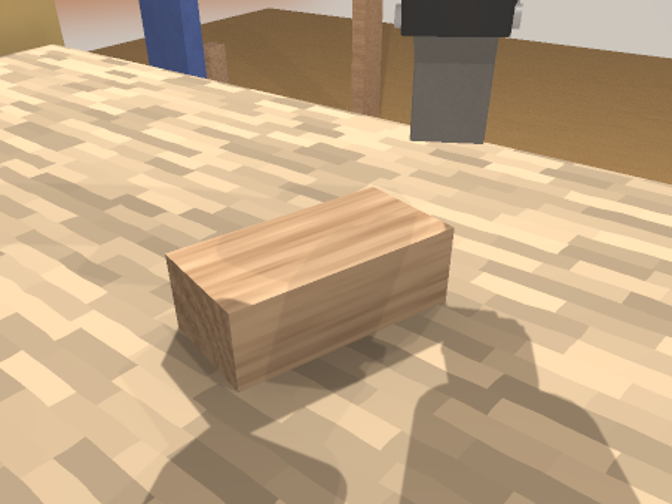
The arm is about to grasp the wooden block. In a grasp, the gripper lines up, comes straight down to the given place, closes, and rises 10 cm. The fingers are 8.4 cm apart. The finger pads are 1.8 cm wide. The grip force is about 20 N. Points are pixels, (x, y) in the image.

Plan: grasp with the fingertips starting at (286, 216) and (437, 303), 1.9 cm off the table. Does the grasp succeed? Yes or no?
Yes
